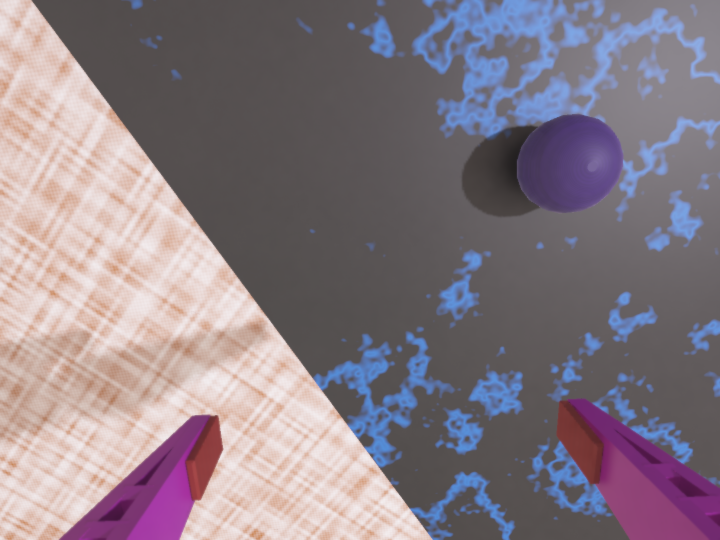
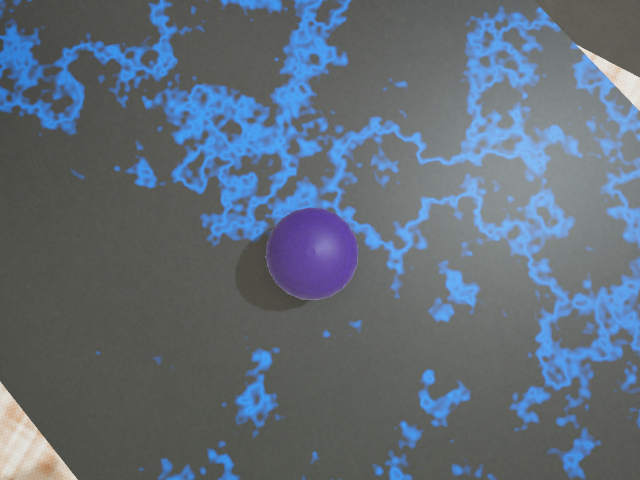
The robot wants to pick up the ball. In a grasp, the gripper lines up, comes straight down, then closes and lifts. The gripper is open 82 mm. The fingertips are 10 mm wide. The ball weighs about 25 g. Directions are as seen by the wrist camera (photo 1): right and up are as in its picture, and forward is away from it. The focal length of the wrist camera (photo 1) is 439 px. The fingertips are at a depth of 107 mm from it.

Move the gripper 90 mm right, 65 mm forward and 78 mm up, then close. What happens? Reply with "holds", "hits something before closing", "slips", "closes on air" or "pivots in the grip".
closes on air
